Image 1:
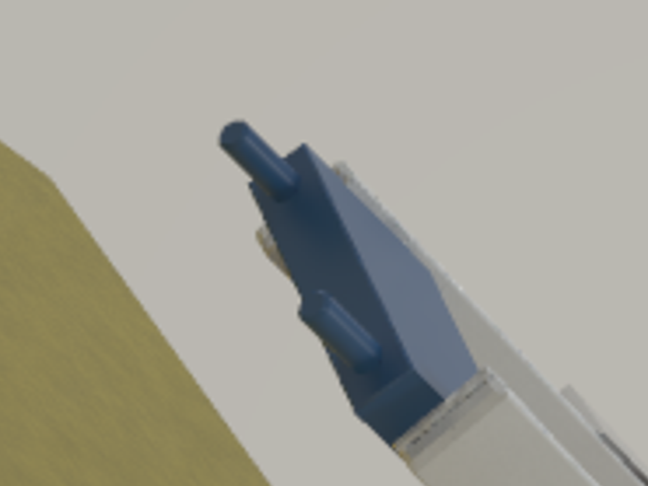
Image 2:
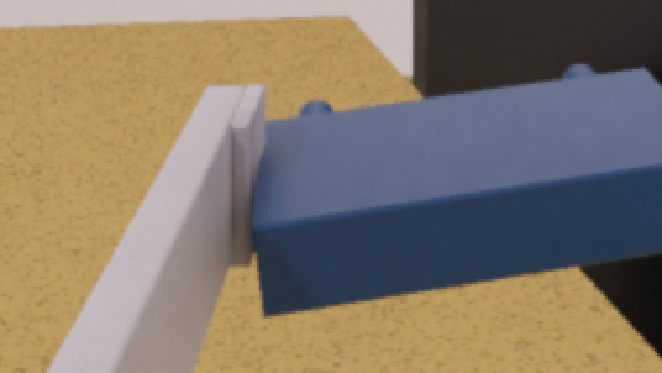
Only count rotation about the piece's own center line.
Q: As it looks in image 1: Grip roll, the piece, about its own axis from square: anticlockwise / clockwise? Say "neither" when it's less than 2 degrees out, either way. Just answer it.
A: clockwise
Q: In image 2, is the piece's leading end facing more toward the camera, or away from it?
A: away
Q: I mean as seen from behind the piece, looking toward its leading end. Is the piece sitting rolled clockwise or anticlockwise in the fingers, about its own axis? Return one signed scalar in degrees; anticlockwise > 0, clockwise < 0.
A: 7
